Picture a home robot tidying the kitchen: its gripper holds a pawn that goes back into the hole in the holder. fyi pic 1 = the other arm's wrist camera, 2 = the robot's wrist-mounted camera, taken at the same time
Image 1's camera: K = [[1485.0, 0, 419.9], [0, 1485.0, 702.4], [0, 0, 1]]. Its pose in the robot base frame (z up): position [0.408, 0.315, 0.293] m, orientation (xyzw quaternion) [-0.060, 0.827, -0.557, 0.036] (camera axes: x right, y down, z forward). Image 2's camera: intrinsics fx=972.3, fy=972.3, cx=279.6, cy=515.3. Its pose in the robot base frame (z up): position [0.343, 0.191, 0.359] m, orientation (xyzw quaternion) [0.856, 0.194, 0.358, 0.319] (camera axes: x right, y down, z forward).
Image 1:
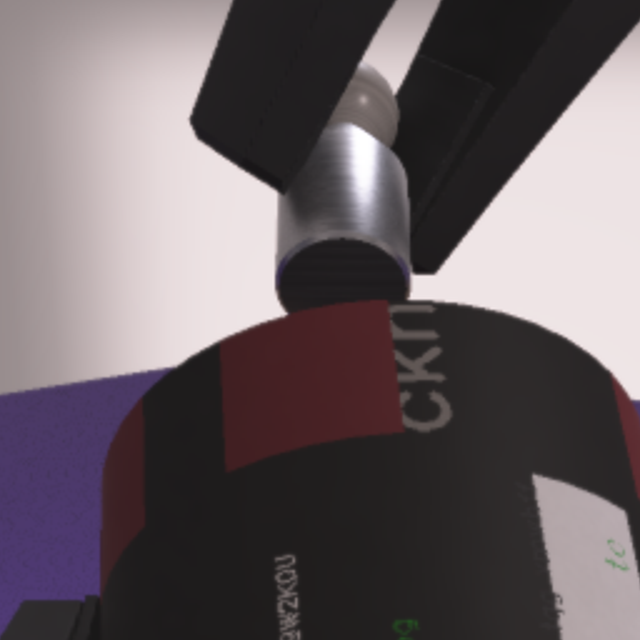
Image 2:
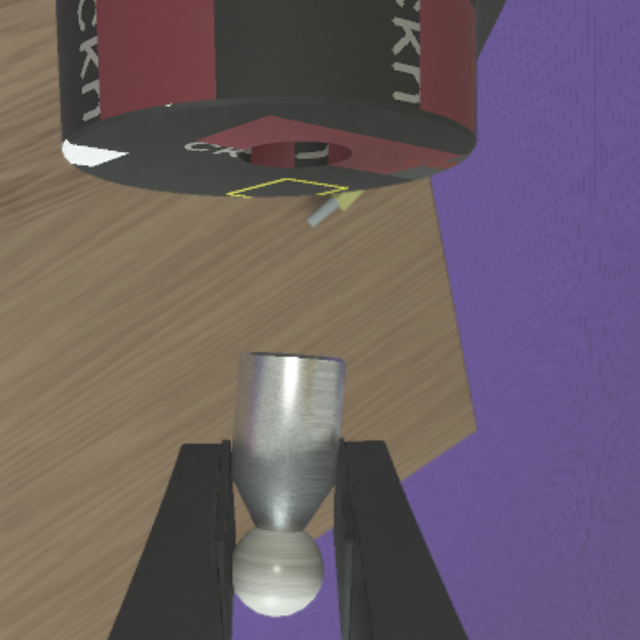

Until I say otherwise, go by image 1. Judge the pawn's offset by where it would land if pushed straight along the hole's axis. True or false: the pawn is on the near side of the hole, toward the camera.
False

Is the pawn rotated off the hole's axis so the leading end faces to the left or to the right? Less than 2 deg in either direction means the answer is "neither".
Left

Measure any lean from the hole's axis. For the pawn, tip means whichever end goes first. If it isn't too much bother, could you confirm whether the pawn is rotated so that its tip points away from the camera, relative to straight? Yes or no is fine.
No

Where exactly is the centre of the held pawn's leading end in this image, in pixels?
(343, 289)

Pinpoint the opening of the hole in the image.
(365, 468)

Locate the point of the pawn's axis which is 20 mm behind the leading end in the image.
(342, 168)

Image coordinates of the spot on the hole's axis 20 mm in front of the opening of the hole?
(349, 318)

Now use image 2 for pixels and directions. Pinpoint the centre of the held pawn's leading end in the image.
(292, 355)

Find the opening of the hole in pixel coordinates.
(295, 155)

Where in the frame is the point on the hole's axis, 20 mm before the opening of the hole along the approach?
(298, 311)

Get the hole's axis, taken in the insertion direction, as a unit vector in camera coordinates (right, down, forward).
[-0.02, -0.99, -0.14]

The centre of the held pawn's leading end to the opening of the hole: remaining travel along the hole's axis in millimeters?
26 mm

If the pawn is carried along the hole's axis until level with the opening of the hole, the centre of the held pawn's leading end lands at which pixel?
(289, 157)

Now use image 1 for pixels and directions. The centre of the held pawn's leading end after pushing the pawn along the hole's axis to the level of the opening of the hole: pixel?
(363, 479)
